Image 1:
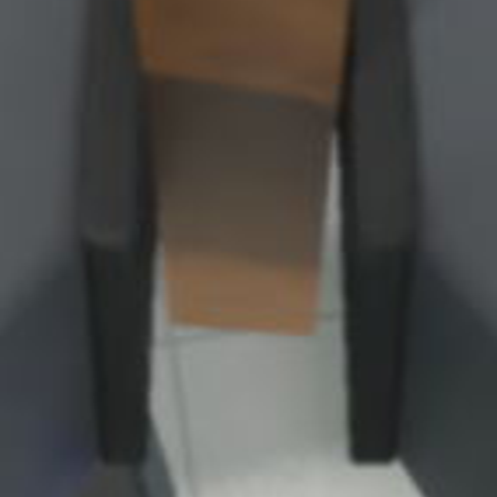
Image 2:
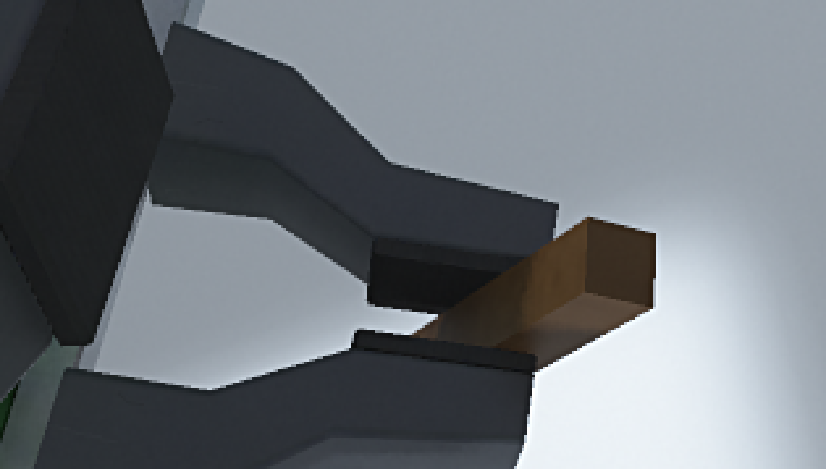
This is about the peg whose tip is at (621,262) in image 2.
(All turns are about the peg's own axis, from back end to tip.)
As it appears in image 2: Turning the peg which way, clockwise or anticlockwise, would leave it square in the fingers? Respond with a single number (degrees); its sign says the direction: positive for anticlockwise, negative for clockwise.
-5
